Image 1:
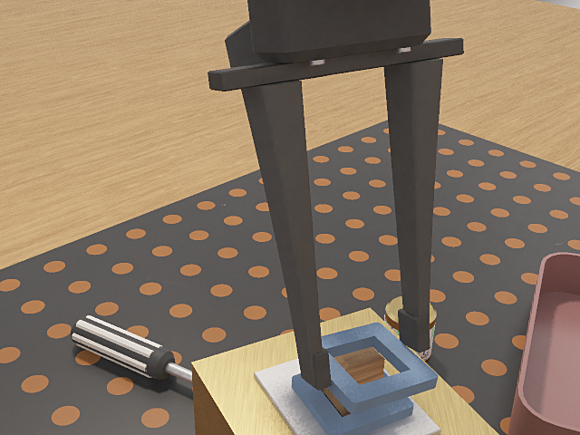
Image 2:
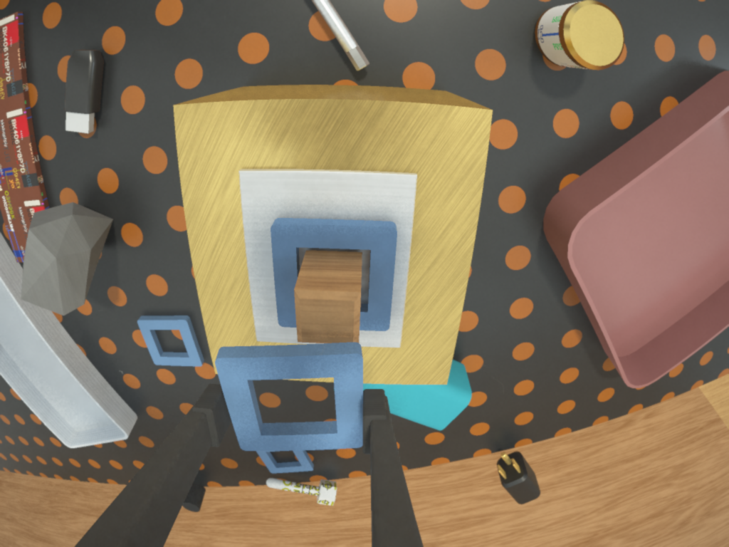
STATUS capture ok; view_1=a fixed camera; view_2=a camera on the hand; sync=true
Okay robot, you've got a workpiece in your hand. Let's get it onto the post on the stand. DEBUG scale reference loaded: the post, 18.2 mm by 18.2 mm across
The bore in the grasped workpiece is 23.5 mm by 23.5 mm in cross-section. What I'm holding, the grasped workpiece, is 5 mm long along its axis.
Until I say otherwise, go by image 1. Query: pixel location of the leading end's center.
(365, 370)

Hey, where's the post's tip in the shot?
(354, 349)

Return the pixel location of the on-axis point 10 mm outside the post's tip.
(356, 330)

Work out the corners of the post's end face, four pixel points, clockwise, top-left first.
(330, 344), (360, 334), (379, 354), (348, 365)

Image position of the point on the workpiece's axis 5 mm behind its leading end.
(367, 359)

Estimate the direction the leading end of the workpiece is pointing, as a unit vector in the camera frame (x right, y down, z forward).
[-0.10, 0.90, 0.43]

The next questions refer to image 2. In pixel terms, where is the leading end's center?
(295, 396)

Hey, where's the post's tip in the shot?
(327, 322)

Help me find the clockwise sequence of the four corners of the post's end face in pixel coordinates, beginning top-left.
(299, 298), (354, 300), (353, 343), (302, 341)

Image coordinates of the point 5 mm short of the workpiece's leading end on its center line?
(294, 408)

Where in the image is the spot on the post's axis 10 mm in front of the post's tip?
(323, 344)

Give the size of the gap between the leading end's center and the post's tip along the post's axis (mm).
8.7 mm

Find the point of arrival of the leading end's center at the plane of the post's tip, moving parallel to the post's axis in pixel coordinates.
(299, 376)

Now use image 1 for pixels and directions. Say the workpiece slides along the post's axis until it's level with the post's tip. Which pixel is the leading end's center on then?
(363, 387)

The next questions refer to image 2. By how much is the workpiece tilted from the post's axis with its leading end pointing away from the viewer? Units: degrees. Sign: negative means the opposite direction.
+2

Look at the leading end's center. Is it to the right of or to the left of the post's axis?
Left

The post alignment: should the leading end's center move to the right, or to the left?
Right

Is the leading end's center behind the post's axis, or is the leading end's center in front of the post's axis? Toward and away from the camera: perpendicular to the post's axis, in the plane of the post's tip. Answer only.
Behind

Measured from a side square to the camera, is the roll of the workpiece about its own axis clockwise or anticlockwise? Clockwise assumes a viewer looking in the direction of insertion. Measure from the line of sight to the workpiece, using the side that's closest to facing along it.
Anticlockwise

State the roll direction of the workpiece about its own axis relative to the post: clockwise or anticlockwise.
Anticlockwise

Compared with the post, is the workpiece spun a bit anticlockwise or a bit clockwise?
anticlockwise

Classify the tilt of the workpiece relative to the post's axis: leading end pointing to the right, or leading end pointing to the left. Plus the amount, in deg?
Left, 5 deg

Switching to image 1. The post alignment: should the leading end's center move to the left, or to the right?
Left

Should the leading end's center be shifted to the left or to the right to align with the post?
Left
